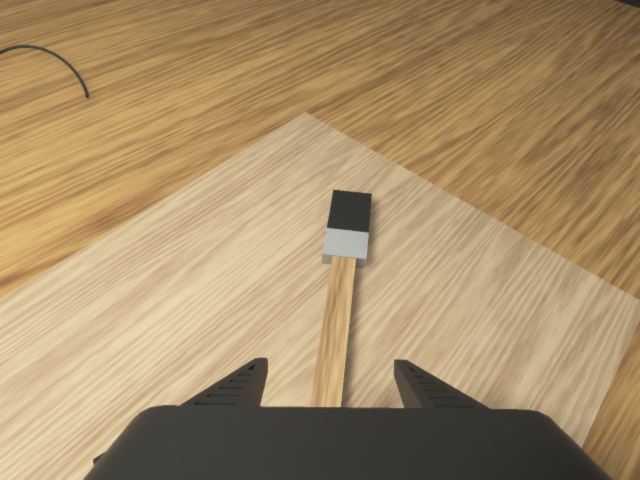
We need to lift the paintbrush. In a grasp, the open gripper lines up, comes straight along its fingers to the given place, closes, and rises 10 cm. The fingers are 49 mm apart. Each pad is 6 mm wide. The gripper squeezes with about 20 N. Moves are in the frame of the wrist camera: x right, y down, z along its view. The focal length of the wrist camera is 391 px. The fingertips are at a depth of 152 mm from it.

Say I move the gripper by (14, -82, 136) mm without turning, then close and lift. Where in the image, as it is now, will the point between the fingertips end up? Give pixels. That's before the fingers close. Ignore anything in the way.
(344, 195)

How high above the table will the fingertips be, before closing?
48 mm

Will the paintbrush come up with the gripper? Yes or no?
No

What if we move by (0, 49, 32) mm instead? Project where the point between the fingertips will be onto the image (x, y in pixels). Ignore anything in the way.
(328, 448)

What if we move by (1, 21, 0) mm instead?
(333, 419)

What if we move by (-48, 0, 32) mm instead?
(226, 344)

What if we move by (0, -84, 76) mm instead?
(327, 179)
